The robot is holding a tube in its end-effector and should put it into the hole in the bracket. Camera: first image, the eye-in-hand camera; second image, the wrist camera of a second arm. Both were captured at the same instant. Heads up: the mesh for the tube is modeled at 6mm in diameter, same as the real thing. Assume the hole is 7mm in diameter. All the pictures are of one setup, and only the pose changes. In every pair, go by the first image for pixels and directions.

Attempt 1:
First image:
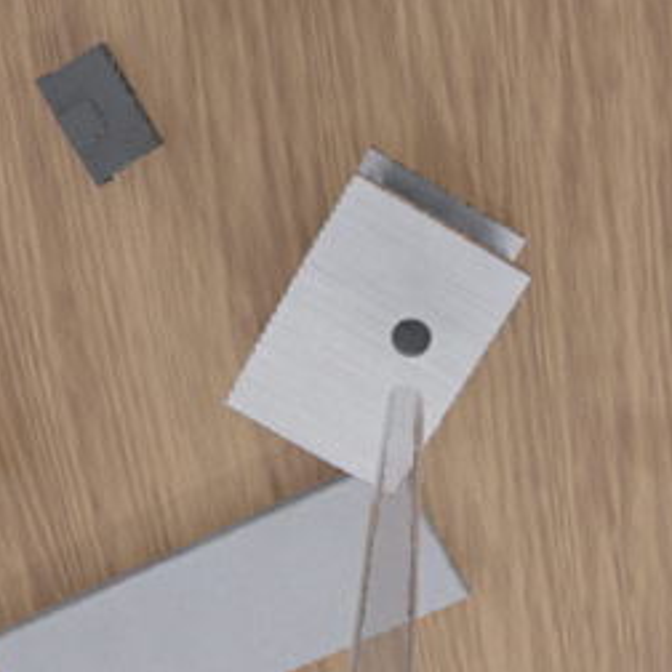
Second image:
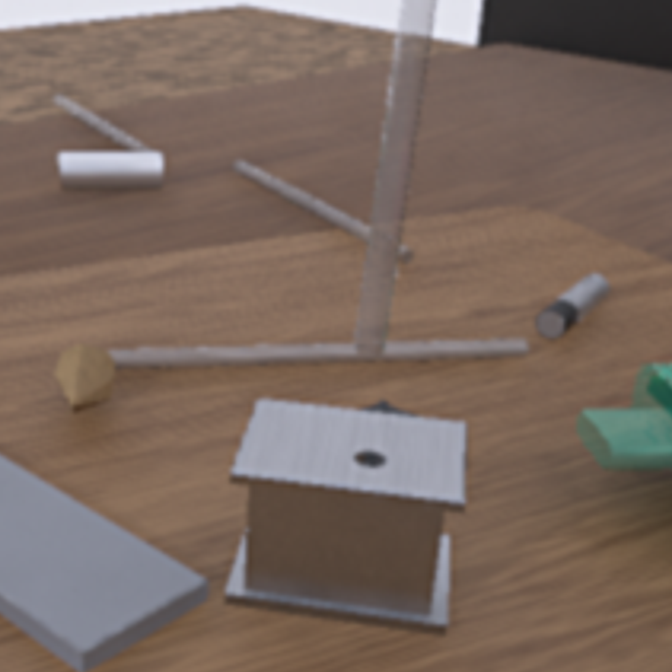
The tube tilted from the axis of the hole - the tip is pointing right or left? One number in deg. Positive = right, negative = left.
-1
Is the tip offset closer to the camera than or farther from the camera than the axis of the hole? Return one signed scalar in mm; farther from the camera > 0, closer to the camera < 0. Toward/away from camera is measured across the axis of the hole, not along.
2.8
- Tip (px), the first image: (404,404)
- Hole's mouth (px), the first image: (411,338)

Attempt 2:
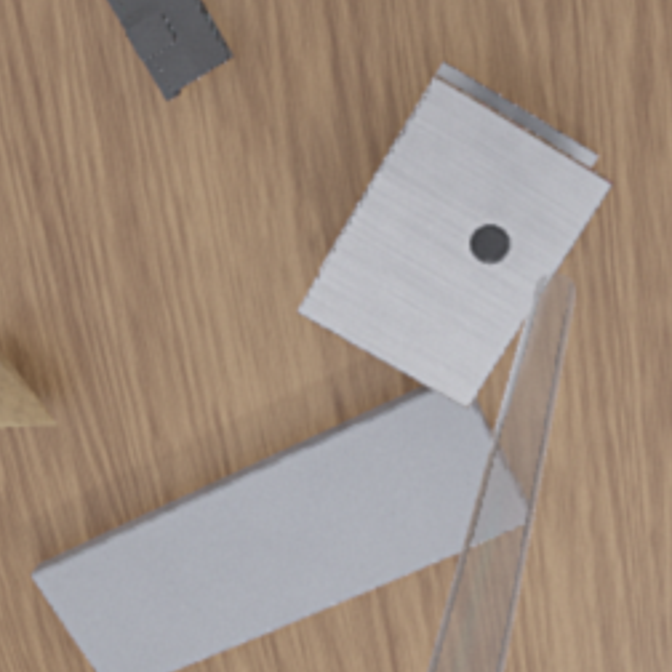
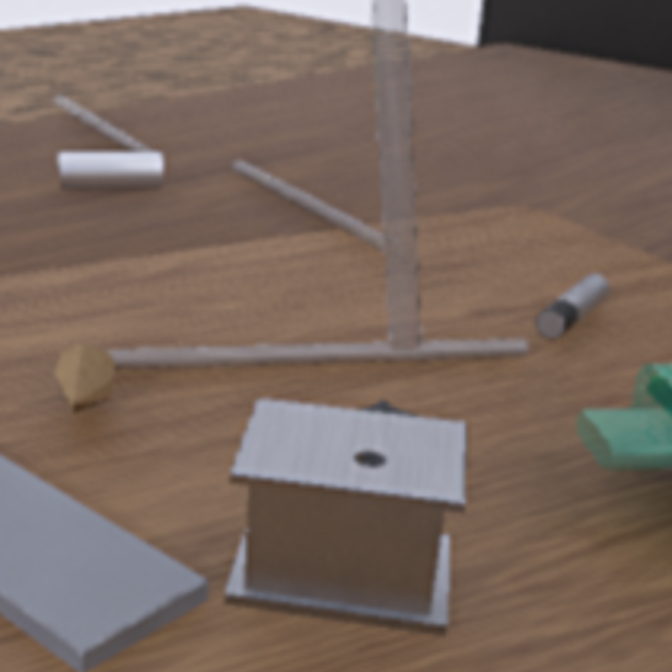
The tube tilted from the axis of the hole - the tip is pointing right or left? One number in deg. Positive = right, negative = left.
8
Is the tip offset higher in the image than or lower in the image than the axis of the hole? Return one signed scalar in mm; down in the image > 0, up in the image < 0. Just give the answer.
0.3
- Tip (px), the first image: (555,292)
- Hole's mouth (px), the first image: (490,244)

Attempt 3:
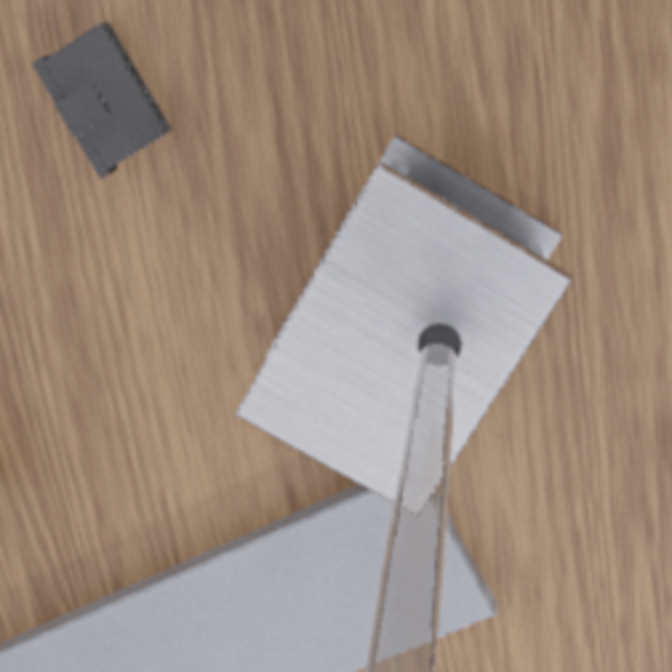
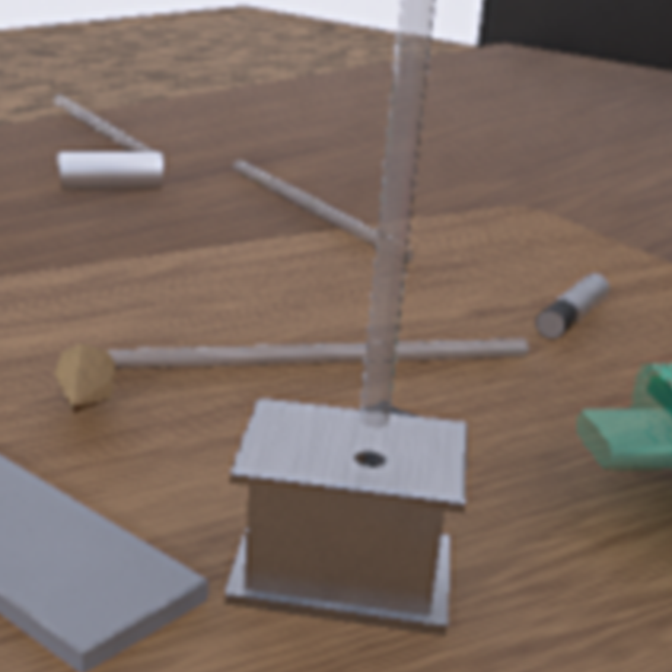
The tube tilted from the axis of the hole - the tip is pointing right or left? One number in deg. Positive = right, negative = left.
0
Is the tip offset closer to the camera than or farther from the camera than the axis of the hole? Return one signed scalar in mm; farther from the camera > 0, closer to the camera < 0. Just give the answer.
0.0
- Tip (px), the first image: (437,363)
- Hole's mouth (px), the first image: (439,344)

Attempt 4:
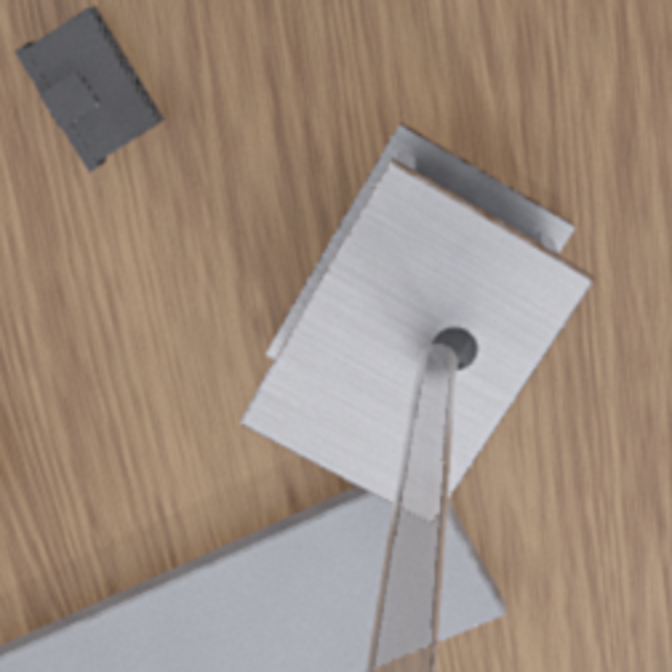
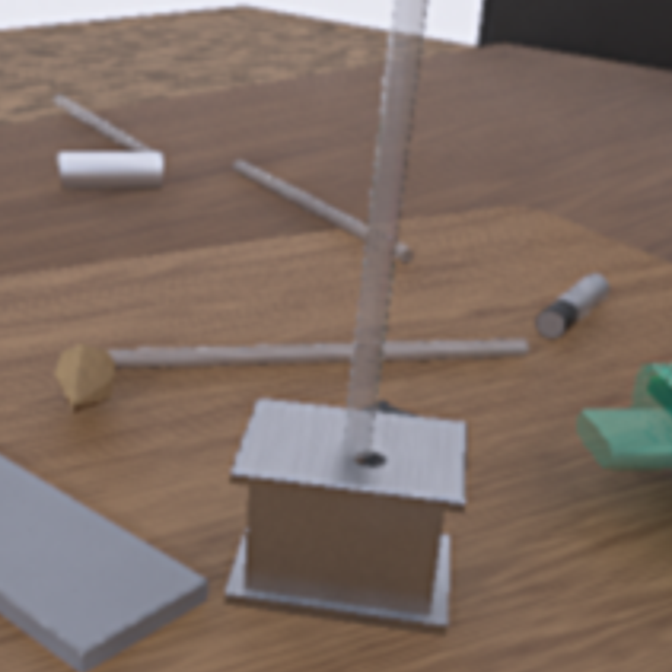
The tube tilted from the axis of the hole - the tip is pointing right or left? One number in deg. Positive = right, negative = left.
2
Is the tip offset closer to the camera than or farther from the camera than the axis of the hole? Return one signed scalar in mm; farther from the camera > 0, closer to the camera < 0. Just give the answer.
2.0
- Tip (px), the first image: (437,363)
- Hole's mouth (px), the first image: (454,348)

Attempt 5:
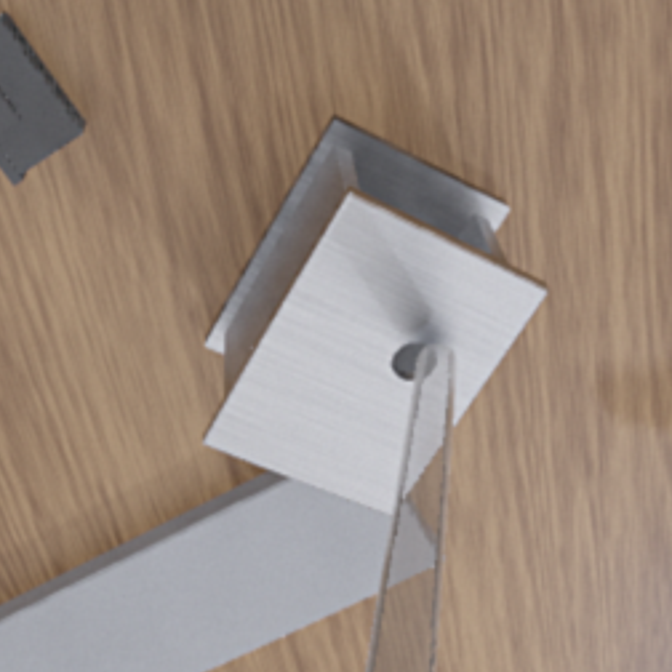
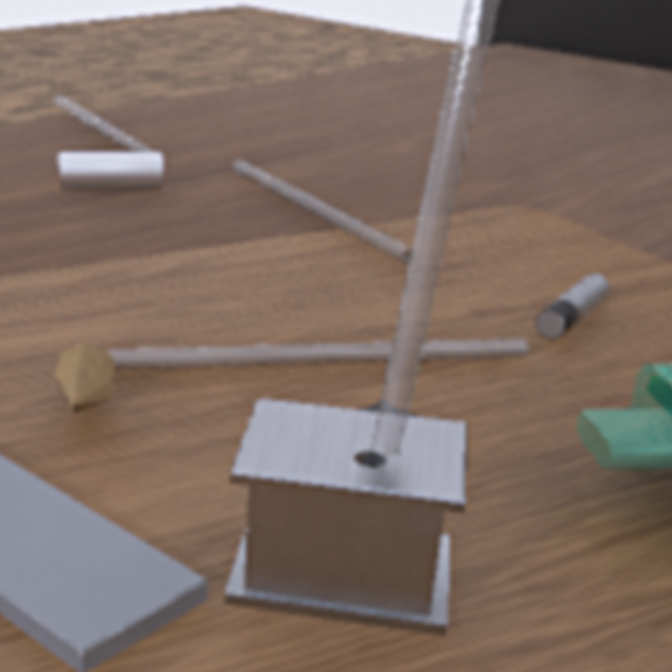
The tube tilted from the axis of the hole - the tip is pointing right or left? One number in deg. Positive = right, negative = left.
8
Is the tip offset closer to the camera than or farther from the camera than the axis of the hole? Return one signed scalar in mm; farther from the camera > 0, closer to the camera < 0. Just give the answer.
-0.8
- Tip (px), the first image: (437,363)
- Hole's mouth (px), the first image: (414,362)

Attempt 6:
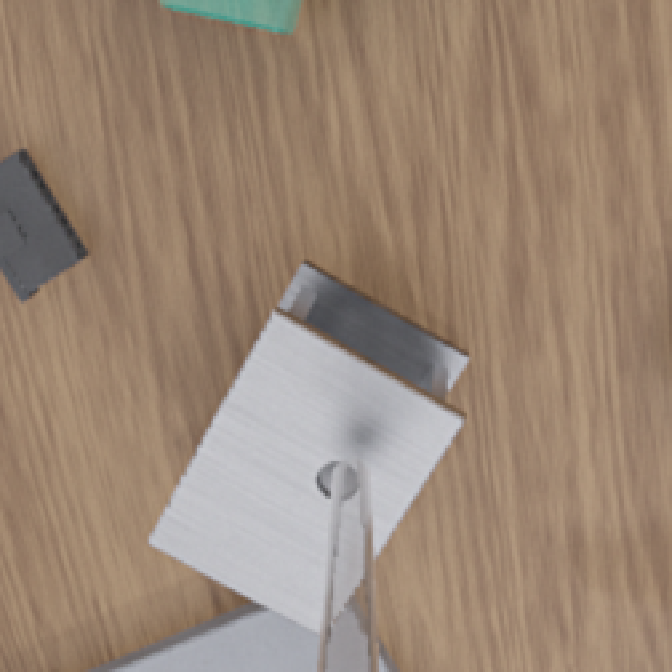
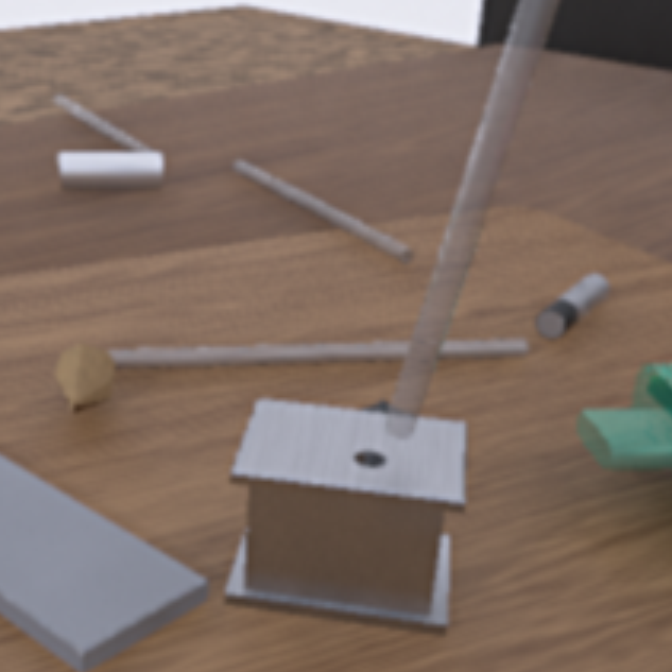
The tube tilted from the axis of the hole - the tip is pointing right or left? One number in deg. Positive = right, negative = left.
-3
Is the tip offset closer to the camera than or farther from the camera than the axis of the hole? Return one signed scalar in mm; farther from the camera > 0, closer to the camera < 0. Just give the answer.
-4.7
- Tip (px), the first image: (351,478)
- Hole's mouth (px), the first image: (338,481)
